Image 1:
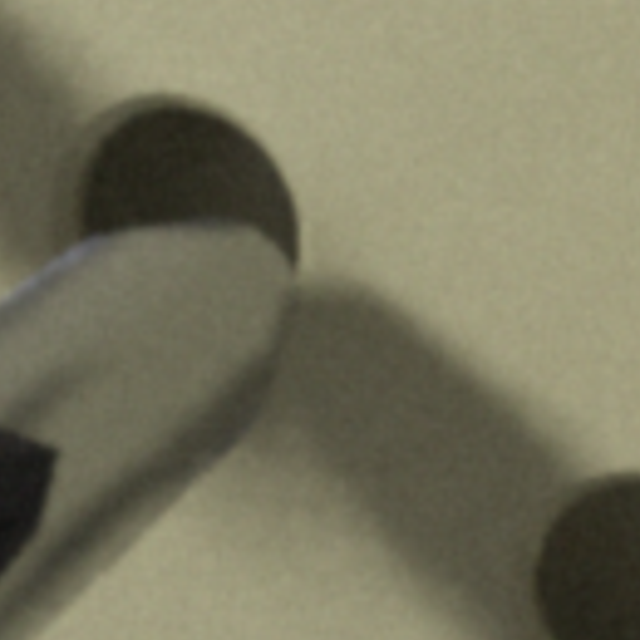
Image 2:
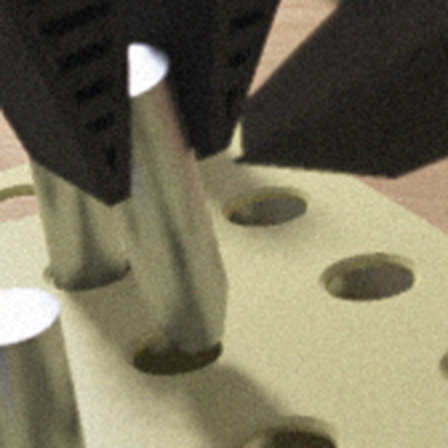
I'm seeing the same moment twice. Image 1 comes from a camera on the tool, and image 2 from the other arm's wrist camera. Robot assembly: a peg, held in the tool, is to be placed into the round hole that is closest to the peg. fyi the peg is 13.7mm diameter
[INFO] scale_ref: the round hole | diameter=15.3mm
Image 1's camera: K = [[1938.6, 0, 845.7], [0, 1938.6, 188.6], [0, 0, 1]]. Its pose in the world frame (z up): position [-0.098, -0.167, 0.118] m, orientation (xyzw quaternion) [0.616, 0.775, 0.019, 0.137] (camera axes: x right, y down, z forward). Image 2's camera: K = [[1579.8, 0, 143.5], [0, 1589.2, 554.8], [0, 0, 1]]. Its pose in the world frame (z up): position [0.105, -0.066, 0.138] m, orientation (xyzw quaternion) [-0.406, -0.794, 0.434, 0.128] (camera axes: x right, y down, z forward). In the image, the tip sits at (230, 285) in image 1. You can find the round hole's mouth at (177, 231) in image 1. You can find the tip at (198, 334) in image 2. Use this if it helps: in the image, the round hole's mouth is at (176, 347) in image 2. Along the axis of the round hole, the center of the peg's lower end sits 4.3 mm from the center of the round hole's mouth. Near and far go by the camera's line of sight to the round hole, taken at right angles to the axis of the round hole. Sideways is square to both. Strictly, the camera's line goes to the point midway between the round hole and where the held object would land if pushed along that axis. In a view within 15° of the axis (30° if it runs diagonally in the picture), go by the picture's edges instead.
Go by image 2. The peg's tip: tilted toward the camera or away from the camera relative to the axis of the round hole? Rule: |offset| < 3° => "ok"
Away
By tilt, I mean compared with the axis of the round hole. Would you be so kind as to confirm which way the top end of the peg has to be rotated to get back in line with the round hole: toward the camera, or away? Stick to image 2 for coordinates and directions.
Away
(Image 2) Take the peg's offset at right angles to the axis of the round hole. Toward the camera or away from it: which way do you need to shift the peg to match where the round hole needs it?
Away
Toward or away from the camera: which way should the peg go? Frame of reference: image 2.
Away from the camera
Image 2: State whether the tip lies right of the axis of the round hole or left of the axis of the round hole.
Right
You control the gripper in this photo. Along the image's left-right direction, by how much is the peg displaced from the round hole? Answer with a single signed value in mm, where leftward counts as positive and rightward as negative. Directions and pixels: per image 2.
-4 mm
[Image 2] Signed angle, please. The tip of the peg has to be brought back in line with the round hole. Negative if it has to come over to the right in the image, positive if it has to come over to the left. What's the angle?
6.8°
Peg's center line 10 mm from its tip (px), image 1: (137, 361)
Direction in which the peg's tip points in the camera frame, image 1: [0.22, -0.37, 0.90]
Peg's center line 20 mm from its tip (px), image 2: (167, 230)
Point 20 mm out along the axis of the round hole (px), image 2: (158, 235)
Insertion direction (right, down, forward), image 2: [0.15, 0.79, 0.59]
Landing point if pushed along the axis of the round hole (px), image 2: (201, 358)
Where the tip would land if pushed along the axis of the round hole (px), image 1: (265, 268)
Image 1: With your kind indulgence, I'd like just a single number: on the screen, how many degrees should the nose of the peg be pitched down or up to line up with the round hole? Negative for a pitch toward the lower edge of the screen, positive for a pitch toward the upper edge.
-8.6°
